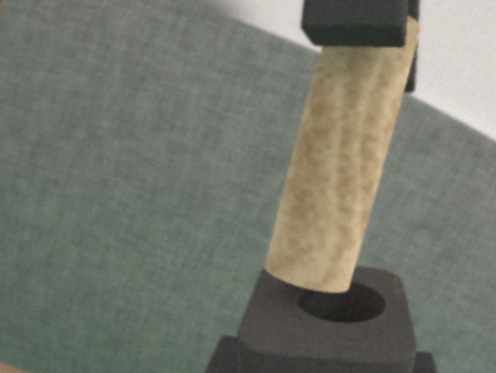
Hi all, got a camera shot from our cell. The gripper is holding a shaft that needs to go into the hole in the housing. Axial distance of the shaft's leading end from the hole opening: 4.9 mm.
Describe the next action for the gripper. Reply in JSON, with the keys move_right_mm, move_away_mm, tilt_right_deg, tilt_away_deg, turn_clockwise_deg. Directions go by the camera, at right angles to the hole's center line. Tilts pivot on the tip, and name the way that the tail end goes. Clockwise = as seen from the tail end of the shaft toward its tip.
{"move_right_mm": 8.3, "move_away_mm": -1.3, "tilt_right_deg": -11, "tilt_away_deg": -11, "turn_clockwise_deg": 0}
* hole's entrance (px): [340, 299]
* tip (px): [307, 276]
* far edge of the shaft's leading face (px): [307, 265]
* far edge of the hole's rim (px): [340, 280]
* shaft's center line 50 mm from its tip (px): [363, 66]
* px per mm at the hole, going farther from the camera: 2.0
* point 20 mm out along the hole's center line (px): [348, 218]
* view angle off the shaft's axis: 75 degrees
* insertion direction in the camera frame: [-0.07, 0.90, 0.44]
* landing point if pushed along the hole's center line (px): [306, 294]
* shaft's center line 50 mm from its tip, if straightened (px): [320, 54]
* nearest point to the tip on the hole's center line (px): [342, 281]
